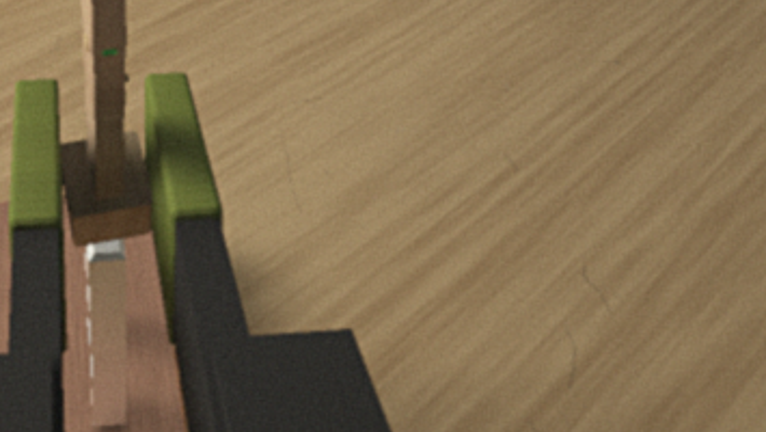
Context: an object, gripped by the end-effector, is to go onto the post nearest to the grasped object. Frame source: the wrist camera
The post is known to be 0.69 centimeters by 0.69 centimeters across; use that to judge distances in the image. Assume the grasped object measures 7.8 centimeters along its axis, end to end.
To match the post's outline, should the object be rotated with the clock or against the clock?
with

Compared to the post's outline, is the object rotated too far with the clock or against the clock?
against

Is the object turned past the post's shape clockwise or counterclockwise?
counterclockwise

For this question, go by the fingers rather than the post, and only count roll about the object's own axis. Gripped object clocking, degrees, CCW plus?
+7°

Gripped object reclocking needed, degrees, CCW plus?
-7°

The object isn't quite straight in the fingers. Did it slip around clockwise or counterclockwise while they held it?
It slipped around counterclockwise, 7 degrees.

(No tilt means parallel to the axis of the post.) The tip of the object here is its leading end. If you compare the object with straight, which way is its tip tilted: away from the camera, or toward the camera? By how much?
Away from the camera, 19 degrees

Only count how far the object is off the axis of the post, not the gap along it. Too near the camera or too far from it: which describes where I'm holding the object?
Too near the camera.
